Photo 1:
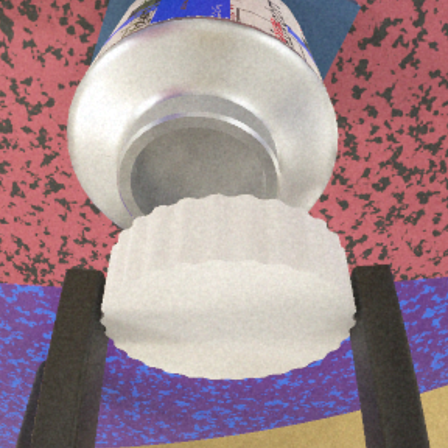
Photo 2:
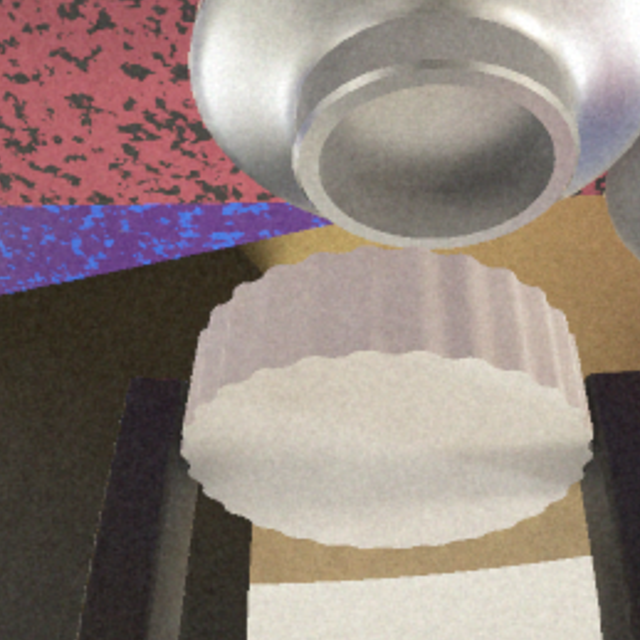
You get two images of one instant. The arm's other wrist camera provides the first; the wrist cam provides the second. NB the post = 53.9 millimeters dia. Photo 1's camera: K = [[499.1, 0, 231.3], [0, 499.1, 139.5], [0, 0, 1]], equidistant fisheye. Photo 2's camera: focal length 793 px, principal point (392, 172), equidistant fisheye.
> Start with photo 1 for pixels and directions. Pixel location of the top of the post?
(197, 187)

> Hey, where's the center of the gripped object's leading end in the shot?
(228, 274)

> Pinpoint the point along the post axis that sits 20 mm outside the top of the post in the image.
(194, 227)

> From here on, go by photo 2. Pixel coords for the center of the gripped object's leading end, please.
(386, 377)

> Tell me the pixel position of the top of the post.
(437, 170)

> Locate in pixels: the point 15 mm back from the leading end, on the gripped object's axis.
(387, 459)

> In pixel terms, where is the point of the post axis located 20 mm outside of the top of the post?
(443, 260)

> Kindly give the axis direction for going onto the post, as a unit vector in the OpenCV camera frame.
[-0.01, -0.77, 0.64]

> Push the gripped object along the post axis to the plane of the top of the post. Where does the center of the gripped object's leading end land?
(384, 178)

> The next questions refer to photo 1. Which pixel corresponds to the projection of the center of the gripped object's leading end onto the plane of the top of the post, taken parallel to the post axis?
(228, 182)

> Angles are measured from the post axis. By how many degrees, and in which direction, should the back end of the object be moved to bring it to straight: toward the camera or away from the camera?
10°, toward the camera

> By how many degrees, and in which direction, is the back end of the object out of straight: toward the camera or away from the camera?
10°, away from the camera

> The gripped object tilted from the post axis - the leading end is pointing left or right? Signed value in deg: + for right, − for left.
-1

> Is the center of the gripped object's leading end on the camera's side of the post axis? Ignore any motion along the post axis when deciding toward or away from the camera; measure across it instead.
Yes

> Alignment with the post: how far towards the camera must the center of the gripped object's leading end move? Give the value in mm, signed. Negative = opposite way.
-3

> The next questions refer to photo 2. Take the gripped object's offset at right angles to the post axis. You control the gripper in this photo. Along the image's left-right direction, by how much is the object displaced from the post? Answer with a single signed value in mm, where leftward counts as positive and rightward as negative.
+10 mm

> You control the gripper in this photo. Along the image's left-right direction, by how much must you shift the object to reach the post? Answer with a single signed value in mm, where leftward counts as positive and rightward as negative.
-10 mm

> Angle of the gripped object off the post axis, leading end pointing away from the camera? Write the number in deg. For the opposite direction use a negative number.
10
